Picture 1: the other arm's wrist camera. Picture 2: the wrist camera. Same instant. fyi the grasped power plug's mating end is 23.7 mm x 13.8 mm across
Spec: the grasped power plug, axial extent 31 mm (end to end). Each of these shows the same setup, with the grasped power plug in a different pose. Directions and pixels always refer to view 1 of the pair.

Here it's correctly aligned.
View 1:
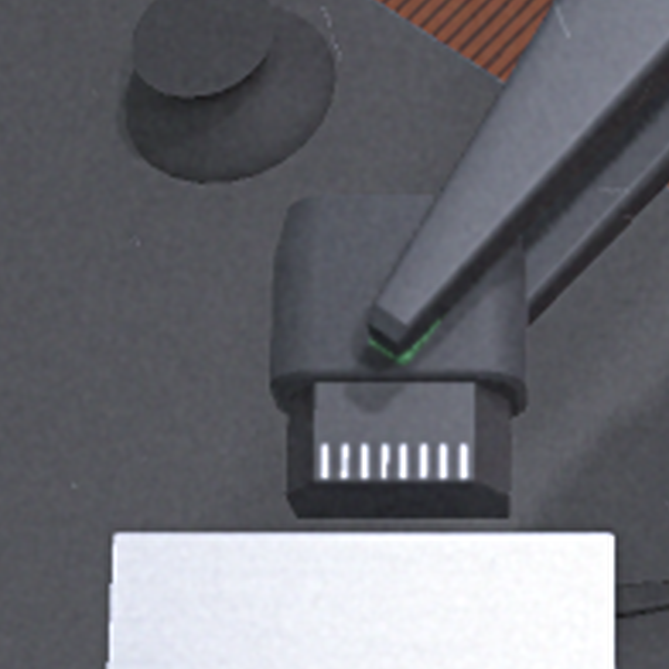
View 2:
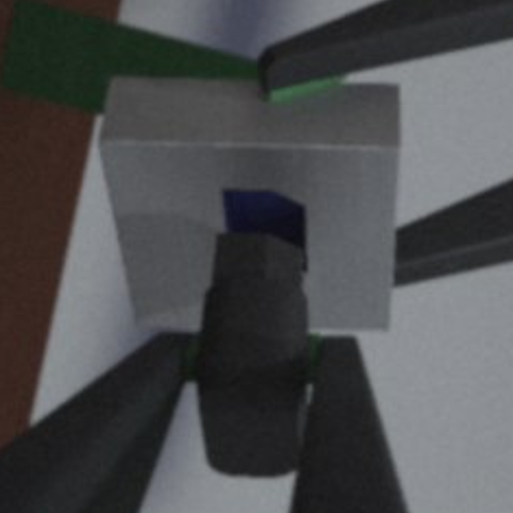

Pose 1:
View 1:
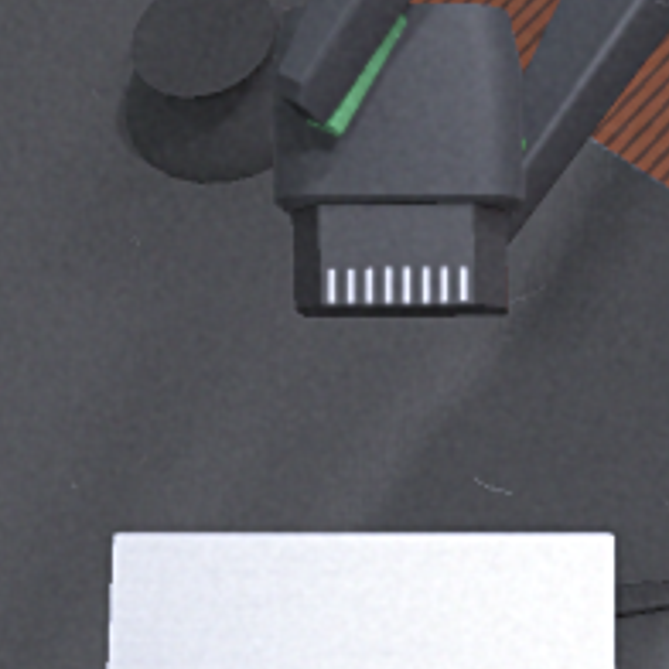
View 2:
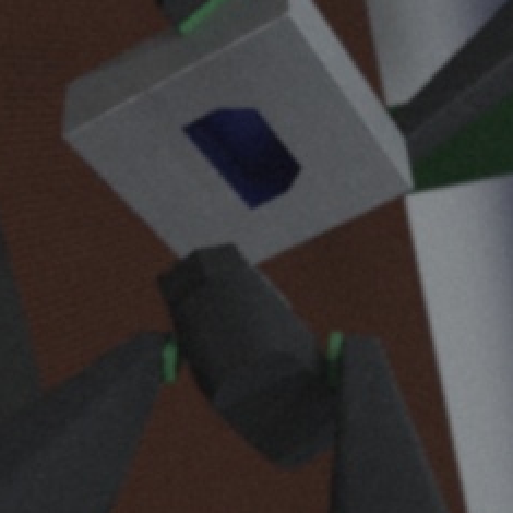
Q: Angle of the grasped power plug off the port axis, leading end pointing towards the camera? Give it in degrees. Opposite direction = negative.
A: -17.3
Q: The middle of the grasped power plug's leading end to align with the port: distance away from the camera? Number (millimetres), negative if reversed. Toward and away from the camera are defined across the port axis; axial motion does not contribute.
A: -5
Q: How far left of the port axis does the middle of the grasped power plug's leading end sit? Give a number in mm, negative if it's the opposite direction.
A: 0

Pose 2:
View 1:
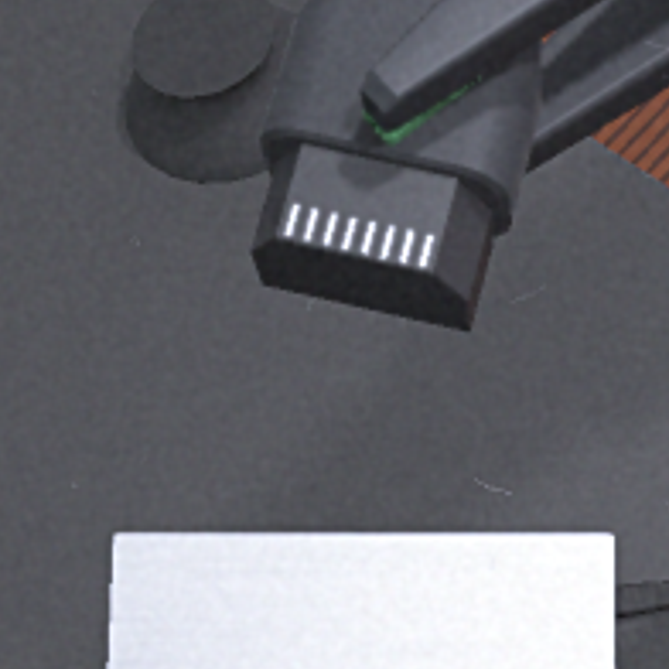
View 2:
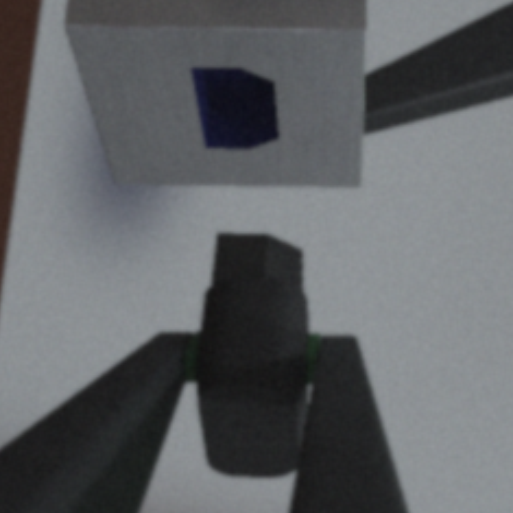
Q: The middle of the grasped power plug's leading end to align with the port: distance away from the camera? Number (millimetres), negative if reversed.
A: 5
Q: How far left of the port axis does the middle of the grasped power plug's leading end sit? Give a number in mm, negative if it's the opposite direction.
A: 4

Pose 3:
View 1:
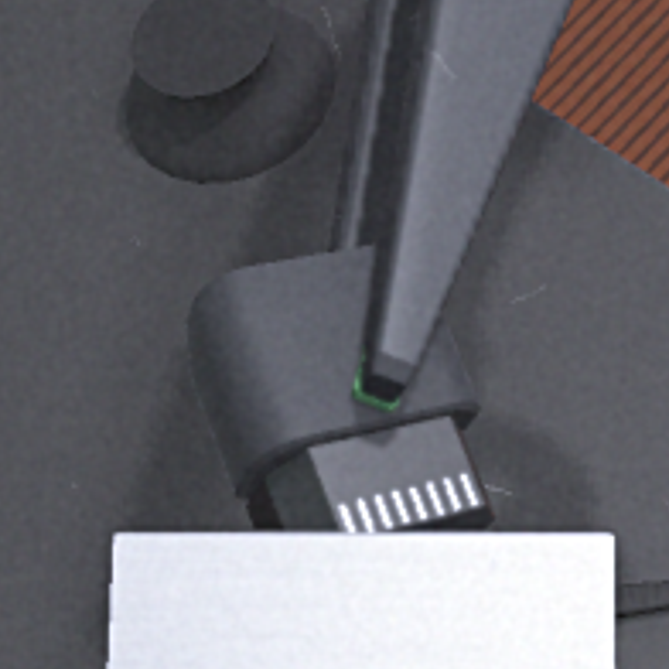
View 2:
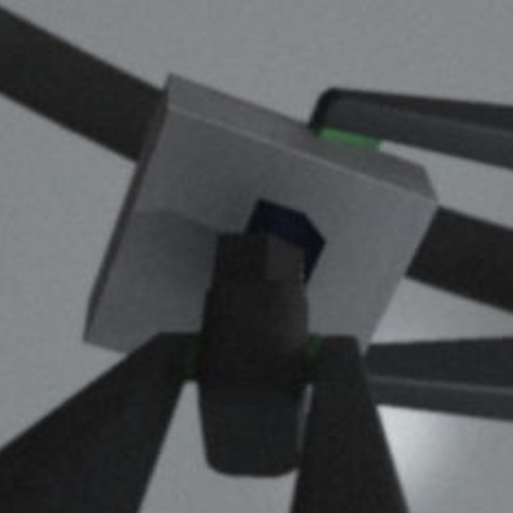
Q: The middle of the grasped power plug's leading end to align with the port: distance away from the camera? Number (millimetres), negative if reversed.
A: -2
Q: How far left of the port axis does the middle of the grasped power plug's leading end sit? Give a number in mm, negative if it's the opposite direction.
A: 0

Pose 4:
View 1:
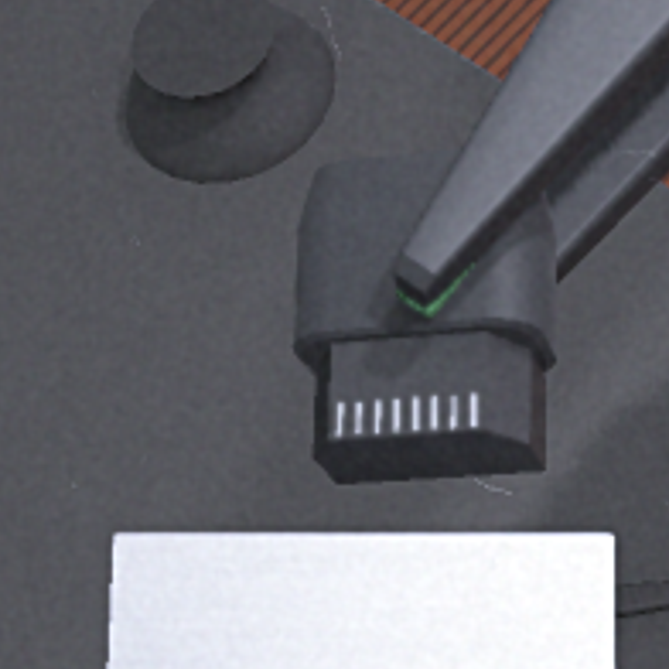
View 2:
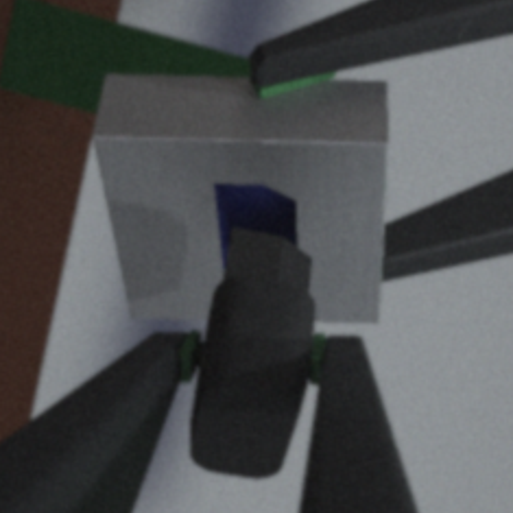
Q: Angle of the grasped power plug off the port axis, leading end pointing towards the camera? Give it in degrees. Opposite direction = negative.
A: 1.9
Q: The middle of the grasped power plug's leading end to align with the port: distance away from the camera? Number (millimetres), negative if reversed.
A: 2
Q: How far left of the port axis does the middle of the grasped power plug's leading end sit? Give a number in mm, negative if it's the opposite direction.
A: -3
